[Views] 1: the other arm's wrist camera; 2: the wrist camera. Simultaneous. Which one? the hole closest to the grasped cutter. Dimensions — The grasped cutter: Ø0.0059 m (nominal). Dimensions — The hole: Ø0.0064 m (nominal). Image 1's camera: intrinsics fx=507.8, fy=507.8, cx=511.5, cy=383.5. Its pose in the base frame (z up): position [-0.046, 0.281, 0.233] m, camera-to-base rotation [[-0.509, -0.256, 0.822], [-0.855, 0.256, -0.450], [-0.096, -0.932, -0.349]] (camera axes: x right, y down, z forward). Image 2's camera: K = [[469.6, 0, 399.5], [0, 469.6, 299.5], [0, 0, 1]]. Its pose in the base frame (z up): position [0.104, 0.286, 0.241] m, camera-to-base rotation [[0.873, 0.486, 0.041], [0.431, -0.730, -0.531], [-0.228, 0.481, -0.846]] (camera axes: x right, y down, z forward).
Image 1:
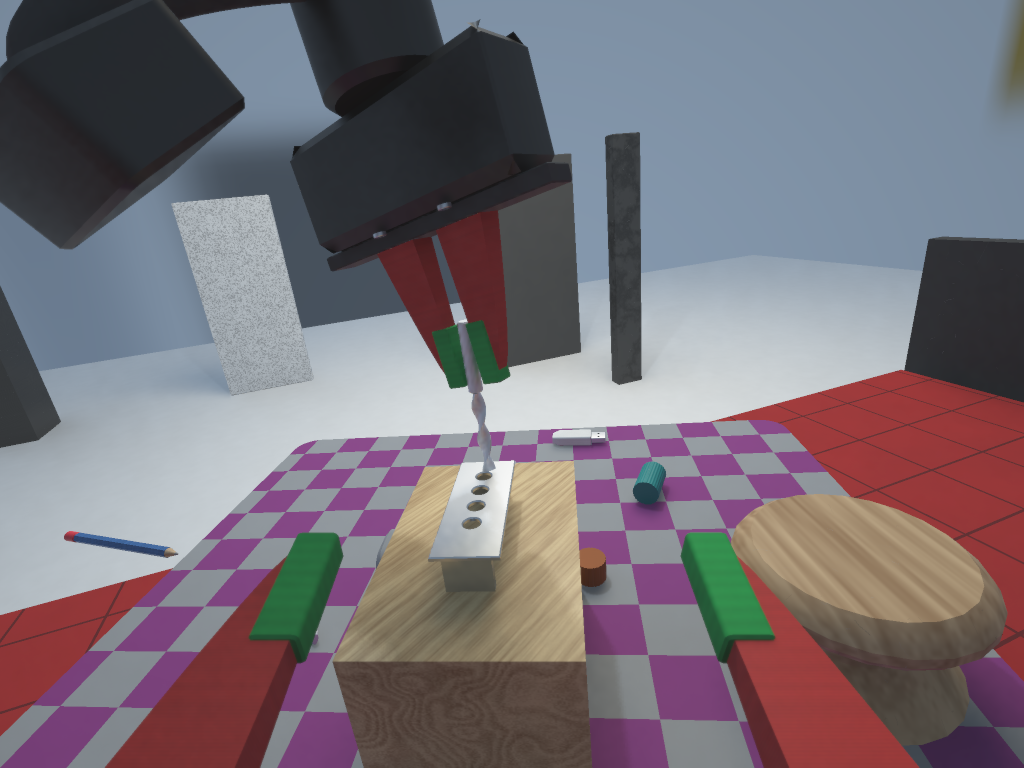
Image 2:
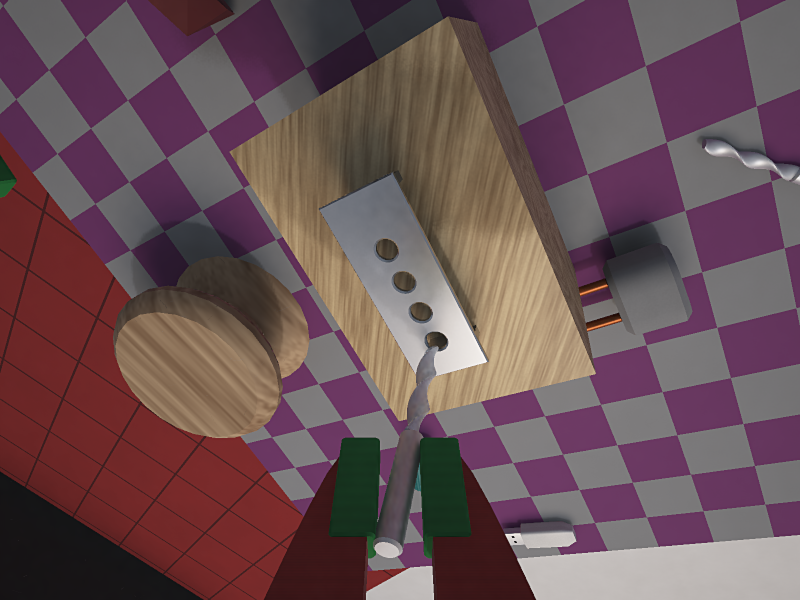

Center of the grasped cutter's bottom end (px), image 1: [489, 469]
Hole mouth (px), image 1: [483, 475]
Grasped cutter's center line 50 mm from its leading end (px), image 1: [470, 356]
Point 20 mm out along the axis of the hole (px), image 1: [478, 433]
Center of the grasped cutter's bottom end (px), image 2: [431, 351]
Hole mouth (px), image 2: [436, 341]
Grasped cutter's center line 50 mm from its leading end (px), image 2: [400, 486]
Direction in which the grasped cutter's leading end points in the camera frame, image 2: [0.19, -0.48, 0.85]
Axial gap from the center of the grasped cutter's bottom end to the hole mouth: 1.8 mm
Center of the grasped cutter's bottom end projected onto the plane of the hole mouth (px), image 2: [432, 348]
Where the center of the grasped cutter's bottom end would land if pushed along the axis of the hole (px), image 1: [489, 473]
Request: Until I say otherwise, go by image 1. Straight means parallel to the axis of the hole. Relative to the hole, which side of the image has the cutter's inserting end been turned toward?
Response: Right
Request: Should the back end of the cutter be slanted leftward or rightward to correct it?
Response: It should be slanted rightward.
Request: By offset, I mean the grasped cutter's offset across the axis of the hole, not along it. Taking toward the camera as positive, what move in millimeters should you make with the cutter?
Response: 1.3 mm
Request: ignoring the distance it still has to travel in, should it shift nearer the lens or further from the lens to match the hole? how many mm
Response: nearer the lens, 1.3 mm
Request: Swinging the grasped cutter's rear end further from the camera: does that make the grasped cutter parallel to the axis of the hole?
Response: No
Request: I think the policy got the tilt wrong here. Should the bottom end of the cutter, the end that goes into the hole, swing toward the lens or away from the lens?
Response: away
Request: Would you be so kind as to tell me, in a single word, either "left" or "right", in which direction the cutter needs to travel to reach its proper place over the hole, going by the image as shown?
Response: left
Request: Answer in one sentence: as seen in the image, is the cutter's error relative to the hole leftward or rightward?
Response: Its error is rightward.
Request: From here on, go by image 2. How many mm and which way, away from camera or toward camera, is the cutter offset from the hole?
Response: 2.8 mm away from the camera.
